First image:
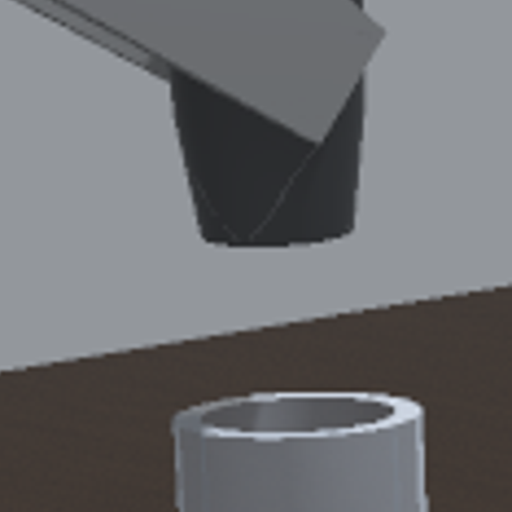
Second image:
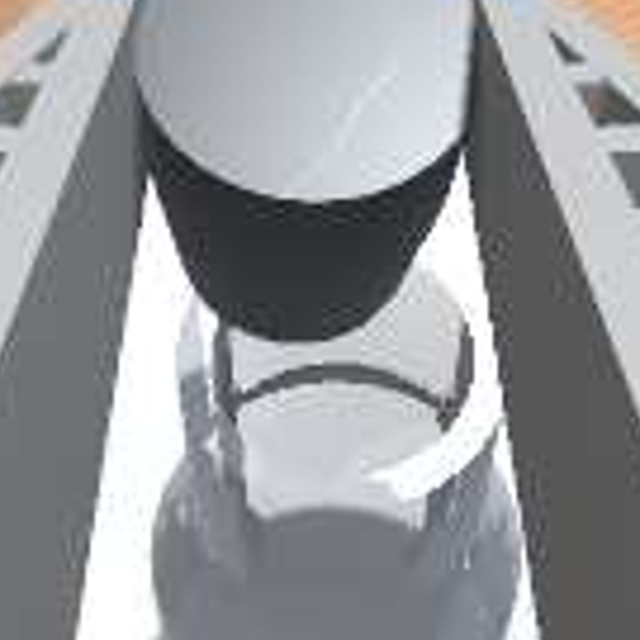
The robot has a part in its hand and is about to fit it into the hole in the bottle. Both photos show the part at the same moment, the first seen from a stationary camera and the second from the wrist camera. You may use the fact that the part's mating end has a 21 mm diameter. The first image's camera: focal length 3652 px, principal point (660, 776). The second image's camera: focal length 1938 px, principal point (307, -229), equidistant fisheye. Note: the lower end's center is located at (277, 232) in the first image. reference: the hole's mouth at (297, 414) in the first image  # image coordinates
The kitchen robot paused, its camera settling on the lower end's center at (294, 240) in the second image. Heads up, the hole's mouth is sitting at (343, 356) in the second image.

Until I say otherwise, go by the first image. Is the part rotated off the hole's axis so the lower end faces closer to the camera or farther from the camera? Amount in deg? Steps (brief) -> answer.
If it were straight, the part would be seen about 82° from end-on
It's seen about 80° from end-on
Its top leans 82 - 80 = 2° closer to the camera, so its lower end points farther from the camera
Final answer: Farther, 2°
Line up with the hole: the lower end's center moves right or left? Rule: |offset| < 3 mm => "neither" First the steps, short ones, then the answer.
Lower end at (277, 232), hole at (297, 414)
Gap along the axis ≈ 19.7 mm
Pushed straight in, it lands at (286, 408)
Its miss has a component of 10.8 px left
Scale that way ≈ 8.94 px/mm
Offset = 10.8 / 8.94 = 1.2 mm
Final answer: neither
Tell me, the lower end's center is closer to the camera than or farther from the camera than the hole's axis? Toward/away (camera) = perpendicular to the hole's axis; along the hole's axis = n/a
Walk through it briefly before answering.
The first image: lower end at (277, 232), hole at (297, 414)
The second image: lower end at (294, 240), hole at (343, 356)
Let g be the gap along the axis, d the offset away from the first image's camera, and s the offset to the right in the first image
s ≈ -1.2 mm
In the first image it looks 20.1 mm out along the axis: 0.98 g + 0.18 d = 20.1
In the second image it looks -3.9 mm across the axis (right is positive): -0.97 d + 0.26 s = -3.9
Solving: g = 19.8 mm, d = 3.7 mm
Final answer: Farther
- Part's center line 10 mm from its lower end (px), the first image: (271, 141)
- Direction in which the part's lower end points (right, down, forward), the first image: [0.03, 0.94, 0.33]
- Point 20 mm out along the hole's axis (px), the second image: (347, 238)
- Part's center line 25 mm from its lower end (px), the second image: (309, 57)
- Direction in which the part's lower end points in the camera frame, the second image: [-0.05, 0.67, 0.74]
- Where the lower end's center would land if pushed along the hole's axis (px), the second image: (295, 357)
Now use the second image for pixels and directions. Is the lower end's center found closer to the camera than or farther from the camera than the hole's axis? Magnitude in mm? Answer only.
Closer, 0.1 mm
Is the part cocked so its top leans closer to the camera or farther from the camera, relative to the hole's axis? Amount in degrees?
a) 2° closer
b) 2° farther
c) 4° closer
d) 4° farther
a
